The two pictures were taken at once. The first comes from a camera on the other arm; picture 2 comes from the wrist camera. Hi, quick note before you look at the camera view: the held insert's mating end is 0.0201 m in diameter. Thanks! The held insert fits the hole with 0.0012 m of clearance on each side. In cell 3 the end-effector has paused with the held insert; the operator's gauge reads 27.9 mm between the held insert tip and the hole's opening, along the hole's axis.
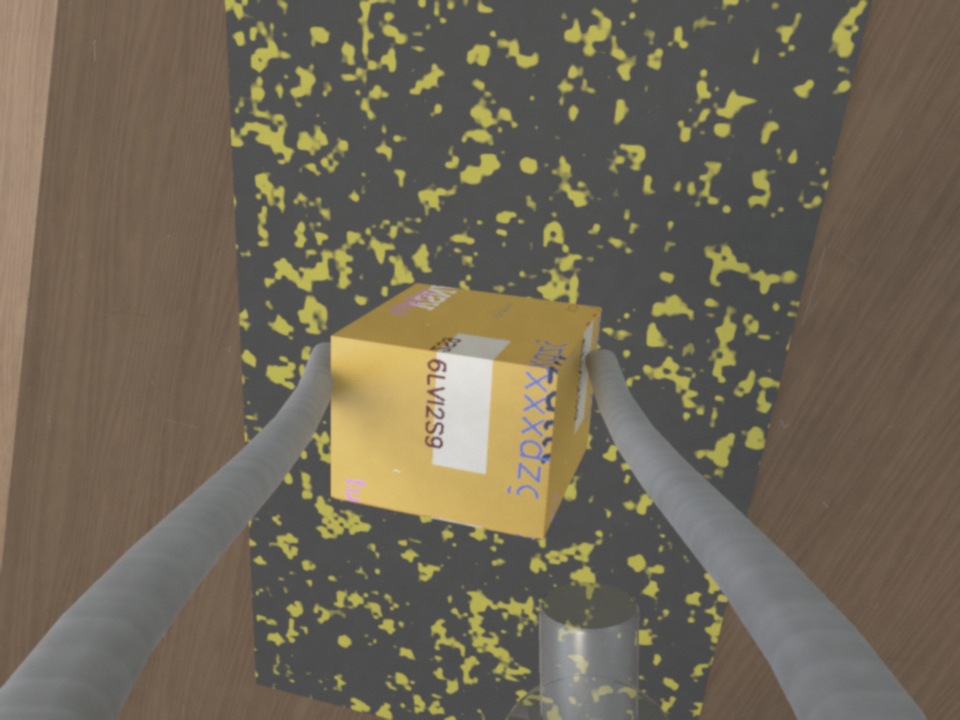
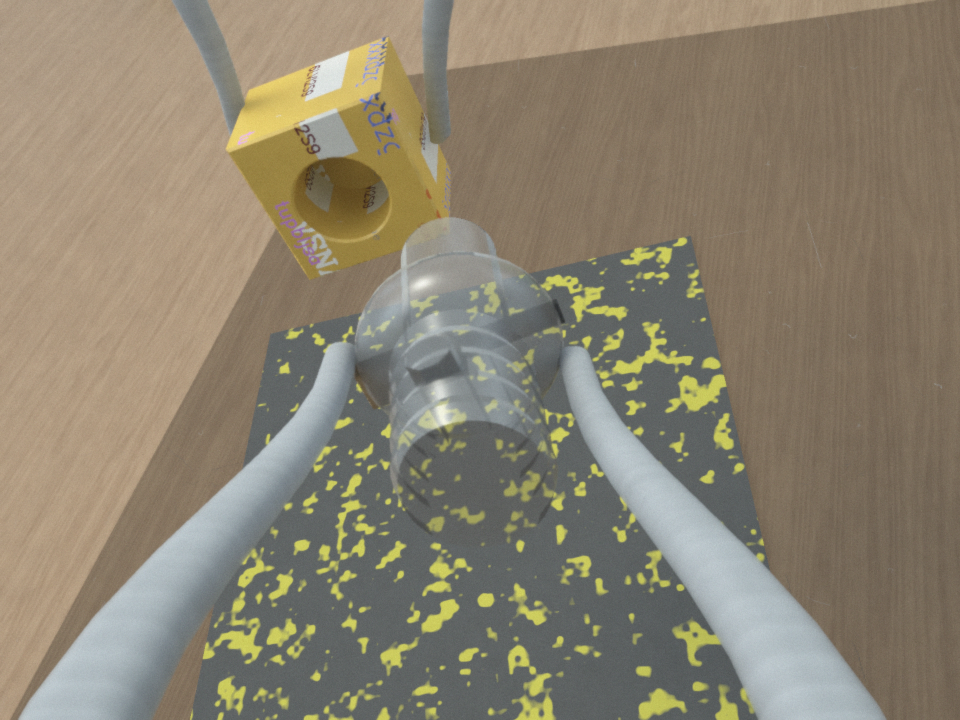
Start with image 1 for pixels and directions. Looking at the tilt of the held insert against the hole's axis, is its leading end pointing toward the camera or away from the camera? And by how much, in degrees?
5.6 degrees away

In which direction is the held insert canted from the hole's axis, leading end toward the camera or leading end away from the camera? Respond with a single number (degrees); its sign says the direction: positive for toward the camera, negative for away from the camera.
-5.6

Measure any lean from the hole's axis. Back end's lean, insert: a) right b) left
a
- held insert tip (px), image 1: (588, 604)
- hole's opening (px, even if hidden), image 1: (467, 468)
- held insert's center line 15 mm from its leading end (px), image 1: (588, 671)
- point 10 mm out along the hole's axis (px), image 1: (464, 514)
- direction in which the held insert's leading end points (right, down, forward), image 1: [-0.03, -0.97, -0.23]
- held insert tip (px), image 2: (448, 258)
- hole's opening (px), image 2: (341, 201)
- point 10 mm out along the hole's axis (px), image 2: (337, 225)
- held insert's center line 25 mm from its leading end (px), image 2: (456, 324)
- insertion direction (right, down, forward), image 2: [-0.01, -0.68, 0.74]
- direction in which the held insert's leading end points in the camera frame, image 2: [-0.09, -0.59, 0.80]
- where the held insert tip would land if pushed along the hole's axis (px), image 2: (450, 187)
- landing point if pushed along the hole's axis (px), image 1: (602, 479)

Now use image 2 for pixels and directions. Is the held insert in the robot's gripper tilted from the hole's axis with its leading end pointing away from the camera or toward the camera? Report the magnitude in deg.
6.9 degrees away
